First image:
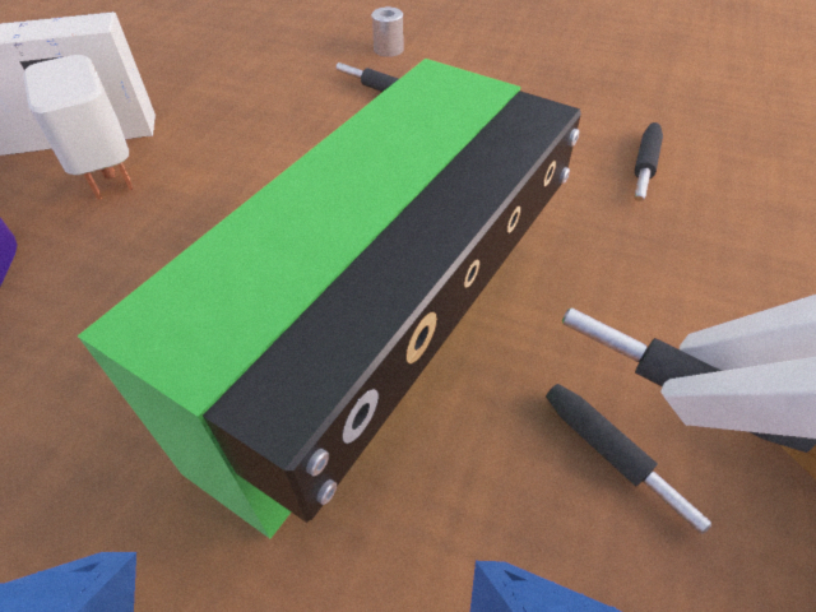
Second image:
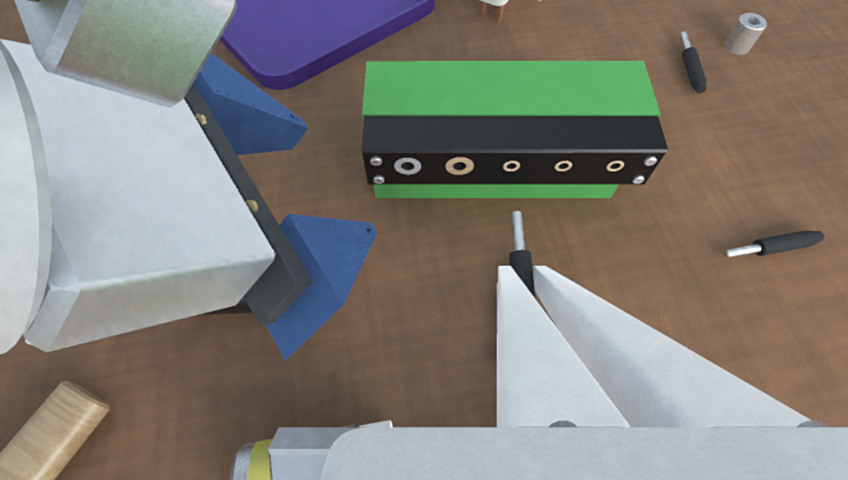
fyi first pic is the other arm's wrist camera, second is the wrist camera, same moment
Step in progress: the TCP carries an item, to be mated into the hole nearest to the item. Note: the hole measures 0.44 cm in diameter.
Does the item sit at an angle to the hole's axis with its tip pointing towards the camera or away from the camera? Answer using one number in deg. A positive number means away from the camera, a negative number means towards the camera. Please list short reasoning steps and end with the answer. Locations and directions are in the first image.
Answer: If it were straight, the item would be seen about 83° from end-on
It's seen about 87° from end-on
Its tail end leans 87 - 83 = 4° away from the camera, so its tip points towards the camera
Answer: -4
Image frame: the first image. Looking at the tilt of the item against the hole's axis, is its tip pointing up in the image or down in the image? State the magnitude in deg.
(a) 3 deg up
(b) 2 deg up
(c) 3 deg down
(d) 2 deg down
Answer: a
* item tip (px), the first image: (564, 314)
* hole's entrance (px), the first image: (471, 273)
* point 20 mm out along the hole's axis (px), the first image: (552, 309)
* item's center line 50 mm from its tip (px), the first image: (805, 436)
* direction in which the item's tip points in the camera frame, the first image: [-0.84, -0.46, 0.29]
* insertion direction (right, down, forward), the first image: [-0.84, -0.41, 0.36]
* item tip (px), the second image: (516, 212)
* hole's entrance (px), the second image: (511, 166)
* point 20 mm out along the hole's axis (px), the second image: (515, 206)
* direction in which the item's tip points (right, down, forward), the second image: [0.00, -0.91, 0.41]
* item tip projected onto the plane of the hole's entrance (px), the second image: (511, 166)
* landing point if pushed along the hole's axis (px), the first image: (471, 273)
